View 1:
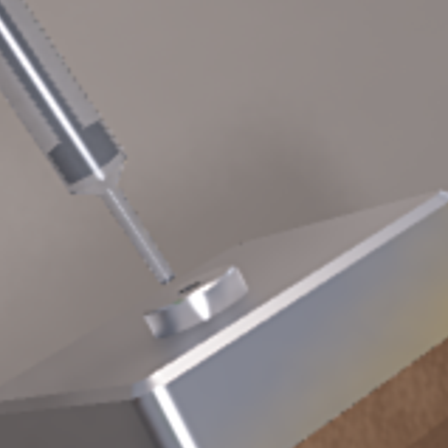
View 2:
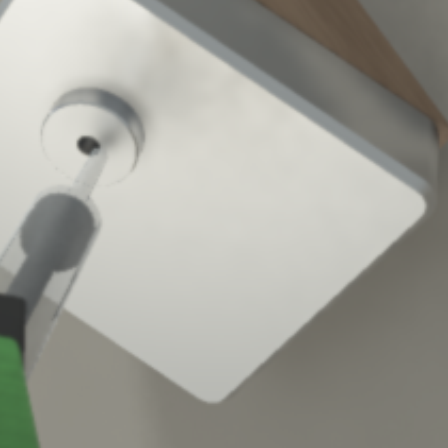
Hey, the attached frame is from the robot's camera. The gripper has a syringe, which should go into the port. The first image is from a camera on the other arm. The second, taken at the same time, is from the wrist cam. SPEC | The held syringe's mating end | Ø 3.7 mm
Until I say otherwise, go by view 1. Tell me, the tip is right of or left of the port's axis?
Left
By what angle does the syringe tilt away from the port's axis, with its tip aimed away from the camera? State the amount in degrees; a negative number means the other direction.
+7
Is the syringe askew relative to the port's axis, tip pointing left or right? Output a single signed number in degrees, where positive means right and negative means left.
+6
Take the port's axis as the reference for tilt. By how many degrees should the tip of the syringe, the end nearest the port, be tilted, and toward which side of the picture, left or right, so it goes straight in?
6° to the left
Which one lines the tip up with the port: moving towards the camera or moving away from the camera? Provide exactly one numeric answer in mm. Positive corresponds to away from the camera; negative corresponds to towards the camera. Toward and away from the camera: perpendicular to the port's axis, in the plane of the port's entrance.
-1
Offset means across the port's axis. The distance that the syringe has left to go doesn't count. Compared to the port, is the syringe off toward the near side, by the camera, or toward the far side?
Toward the far side, 1 mm.
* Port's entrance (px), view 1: (188, 288)
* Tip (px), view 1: (168, 279)
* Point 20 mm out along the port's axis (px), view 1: (135, 184)
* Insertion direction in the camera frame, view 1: [0.44, 0.89, 0.10]
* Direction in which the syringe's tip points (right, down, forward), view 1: [0.51, 0.83, 0.23]
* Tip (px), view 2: (99, 156)
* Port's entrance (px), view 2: (88, 145)
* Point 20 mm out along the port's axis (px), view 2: (54, 215)
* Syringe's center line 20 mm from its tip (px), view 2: (69, 211)
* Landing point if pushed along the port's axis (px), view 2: (103, 147)
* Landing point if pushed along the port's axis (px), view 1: (175, 293)
